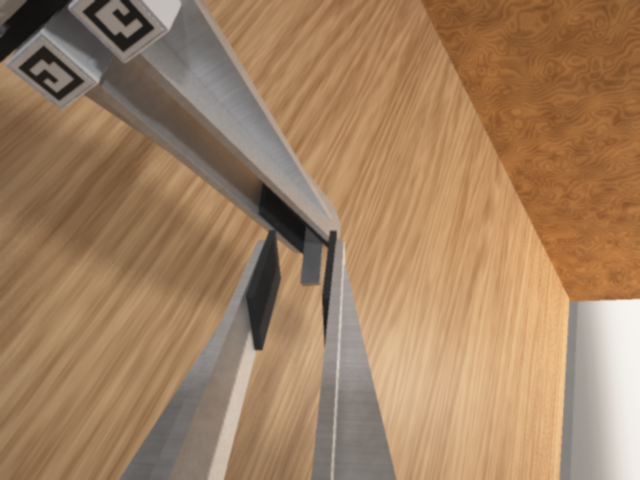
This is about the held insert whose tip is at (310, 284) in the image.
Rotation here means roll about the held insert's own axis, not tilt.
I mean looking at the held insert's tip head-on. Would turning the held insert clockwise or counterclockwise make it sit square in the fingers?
Counterclockwise
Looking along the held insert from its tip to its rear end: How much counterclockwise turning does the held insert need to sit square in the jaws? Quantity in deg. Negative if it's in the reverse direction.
18
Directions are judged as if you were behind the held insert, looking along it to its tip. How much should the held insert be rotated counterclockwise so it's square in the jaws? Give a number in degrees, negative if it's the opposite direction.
-18
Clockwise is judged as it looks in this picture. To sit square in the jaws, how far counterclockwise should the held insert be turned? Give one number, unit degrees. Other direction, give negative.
18
